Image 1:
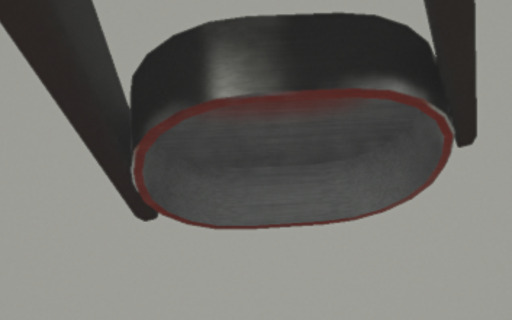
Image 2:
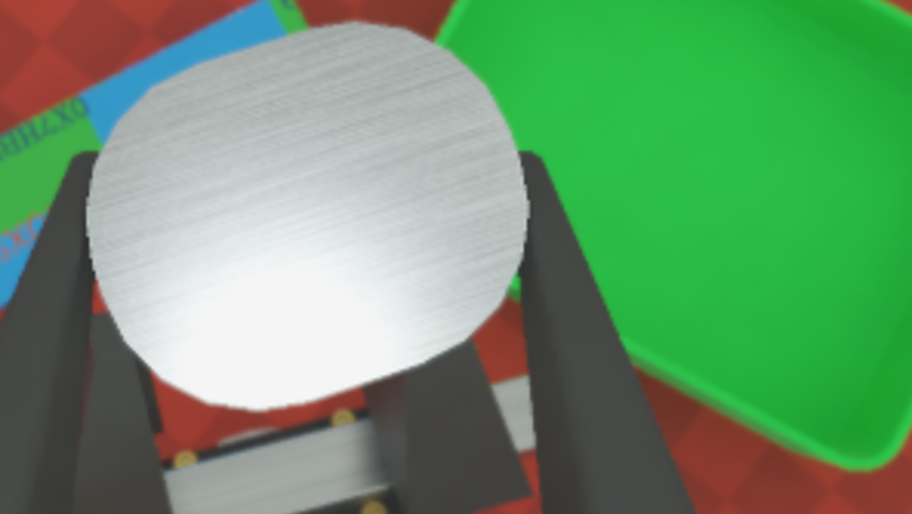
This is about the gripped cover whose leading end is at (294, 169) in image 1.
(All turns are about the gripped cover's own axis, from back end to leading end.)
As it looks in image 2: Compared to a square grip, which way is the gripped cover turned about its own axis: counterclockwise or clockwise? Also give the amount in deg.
counterclockwise, 18 deg
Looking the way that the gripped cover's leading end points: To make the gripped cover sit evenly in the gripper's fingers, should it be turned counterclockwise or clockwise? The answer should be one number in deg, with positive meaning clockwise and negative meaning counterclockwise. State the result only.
+18
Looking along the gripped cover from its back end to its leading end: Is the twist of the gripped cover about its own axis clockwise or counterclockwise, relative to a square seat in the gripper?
counterclockwise
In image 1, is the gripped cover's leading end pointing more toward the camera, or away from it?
toward
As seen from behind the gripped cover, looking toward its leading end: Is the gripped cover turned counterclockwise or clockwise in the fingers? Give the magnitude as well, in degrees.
counterclockwise, 18 deg
